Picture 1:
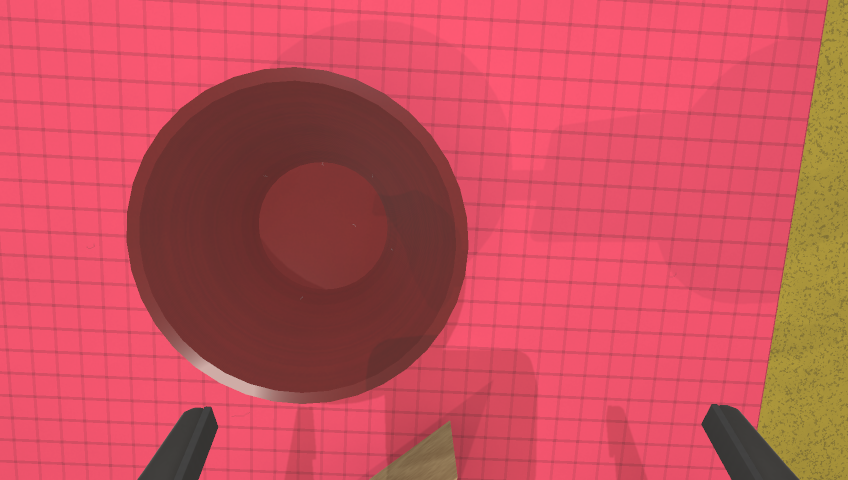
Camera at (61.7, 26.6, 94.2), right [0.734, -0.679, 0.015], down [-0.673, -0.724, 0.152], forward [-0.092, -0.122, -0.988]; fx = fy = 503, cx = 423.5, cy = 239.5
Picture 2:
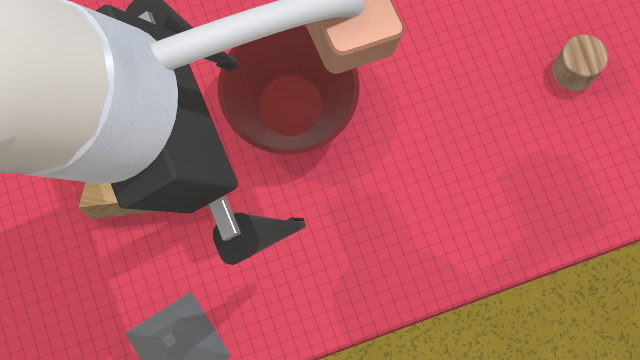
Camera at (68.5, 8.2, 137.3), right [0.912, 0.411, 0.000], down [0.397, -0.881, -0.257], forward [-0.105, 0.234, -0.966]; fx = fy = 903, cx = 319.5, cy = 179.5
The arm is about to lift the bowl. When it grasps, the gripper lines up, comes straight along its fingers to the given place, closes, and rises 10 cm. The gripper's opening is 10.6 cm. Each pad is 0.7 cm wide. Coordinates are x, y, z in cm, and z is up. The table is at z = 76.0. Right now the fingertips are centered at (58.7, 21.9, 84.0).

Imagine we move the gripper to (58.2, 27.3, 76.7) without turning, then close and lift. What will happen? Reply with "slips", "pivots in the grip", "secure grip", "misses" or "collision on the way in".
secure grip
